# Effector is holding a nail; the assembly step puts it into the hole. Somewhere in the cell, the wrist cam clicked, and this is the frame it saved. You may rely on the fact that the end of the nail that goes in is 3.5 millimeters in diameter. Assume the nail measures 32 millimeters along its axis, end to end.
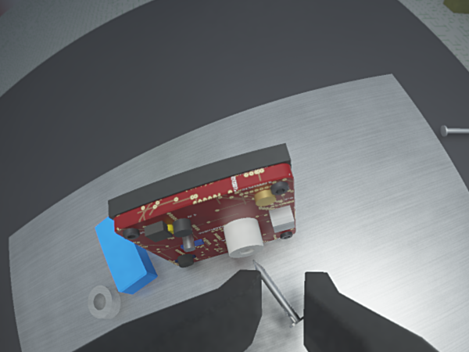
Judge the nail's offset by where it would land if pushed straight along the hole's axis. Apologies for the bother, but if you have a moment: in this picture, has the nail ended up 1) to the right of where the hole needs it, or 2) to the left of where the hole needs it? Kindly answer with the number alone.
1
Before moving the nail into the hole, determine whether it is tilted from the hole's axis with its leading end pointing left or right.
Left
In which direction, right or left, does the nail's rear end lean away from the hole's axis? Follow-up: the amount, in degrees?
Right, 21 degrees
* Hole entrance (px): (246, 251)
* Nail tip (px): (253, 259)
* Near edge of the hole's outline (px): (246, 249)
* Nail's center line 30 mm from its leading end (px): (295, 319)
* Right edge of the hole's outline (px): (253, 249)
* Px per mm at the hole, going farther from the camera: 0.7
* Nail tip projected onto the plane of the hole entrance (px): (250, 251)
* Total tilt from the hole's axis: 21 degrees
